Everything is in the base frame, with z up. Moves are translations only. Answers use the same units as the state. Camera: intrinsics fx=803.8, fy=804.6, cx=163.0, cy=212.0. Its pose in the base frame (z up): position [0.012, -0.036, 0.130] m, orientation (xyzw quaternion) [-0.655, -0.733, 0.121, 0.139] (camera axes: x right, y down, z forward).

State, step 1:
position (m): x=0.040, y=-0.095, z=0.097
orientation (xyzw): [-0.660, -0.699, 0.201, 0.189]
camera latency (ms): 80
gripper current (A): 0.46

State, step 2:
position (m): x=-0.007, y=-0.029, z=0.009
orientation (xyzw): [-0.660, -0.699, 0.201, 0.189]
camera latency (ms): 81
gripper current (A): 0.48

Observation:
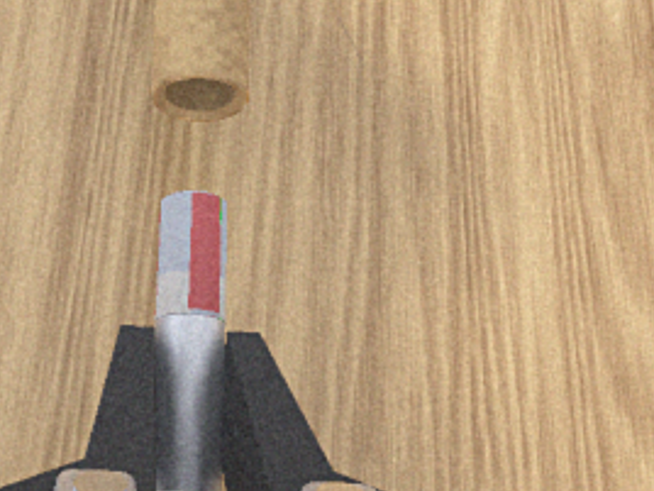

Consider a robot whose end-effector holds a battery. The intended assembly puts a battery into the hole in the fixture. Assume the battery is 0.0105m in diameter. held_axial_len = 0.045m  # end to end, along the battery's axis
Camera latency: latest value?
81 ms
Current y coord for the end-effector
-0.029
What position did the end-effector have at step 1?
x=0.040, y=-0.095, z=0.097
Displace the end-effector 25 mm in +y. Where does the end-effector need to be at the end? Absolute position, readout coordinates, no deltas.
x=-0.007, y=-0.004, z=0.009
